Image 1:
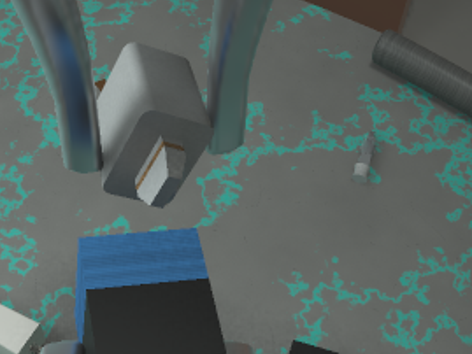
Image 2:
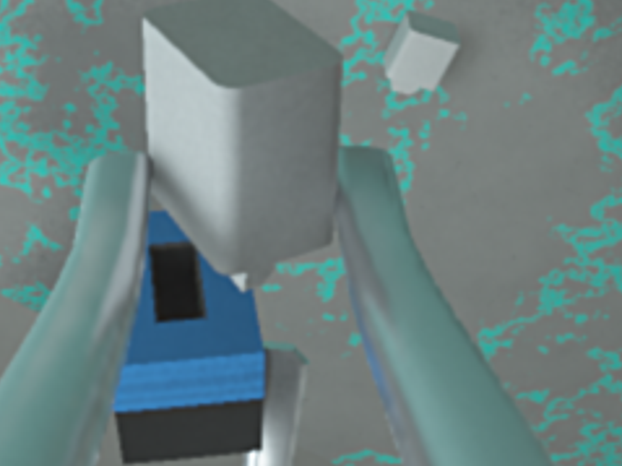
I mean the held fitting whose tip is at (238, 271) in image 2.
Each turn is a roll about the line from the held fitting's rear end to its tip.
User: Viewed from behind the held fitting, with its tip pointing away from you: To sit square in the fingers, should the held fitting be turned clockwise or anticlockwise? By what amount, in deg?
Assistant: Clockwise, 26.7°
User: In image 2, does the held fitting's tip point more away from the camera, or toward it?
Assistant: Away
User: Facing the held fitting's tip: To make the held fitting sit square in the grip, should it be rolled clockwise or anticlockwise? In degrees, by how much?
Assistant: Anticlockwise, 26.7°
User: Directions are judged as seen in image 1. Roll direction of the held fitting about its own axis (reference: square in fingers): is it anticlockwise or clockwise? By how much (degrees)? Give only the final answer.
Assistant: Clockwise, 26.7°
